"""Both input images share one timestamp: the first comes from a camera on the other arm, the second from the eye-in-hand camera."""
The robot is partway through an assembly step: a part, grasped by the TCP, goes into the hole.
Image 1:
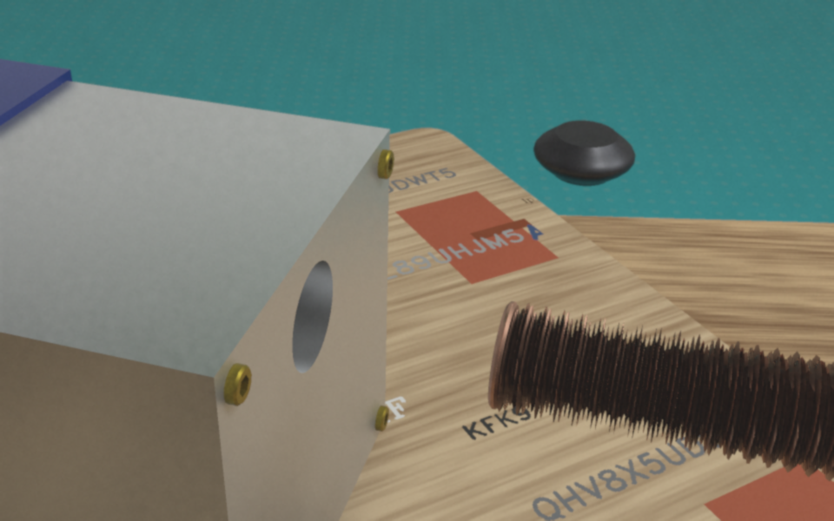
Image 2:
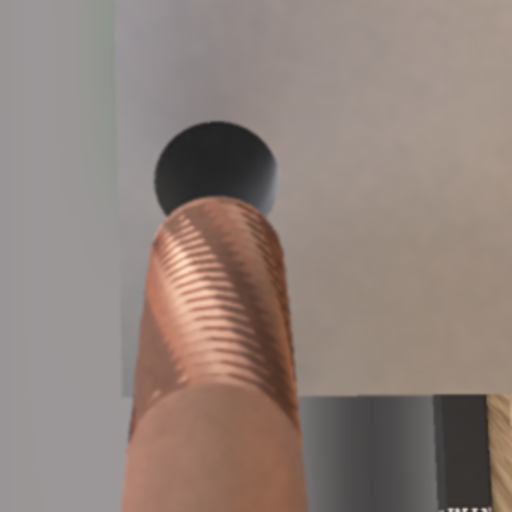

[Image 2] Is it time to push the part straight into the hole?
Yes. It's lined up and straight, so guide it straight in.
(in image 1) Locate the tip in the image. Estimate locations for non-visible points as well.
(499, 354)
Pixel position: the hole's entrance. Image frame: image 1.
(313, 316)
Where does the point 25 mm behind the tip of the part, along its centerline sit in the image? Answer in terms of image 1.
(643, 382)
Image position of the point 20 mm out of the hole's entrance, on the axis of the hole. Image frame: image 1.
(418, 337)
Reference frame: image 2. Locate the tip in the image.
(216, 257)
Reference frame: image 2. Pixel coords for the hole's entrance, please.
(216, 181)
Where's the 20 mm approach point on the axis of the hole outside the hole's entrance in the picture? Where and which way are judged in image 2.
(216, 221)
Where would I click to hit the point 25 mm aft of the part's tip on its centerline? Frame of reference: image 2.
(216, 325)
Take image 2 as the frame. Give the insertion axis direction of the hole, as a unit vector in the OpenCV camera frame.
[-0.03, -0.25, 0.97]
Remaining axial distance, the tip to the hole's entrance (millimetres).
34.8 mm
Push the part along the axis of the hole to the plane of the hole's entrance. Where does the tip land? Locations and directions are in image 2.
(217, 183)
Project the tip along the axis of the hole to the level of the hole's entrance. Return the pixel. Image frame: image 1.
(312, 317)
